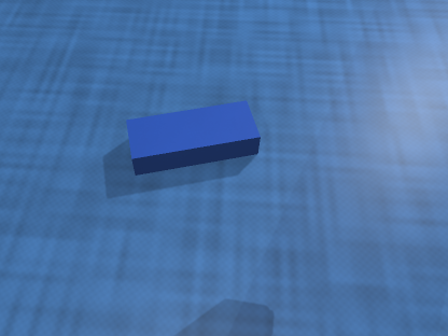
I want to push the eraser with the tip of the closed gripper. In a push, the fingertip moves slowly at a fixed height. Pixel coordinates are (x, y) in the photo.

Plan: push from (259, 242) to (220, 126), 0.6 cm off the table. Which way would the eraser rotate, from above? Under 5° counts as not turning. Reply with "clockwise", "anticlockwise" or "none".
anticlockwise
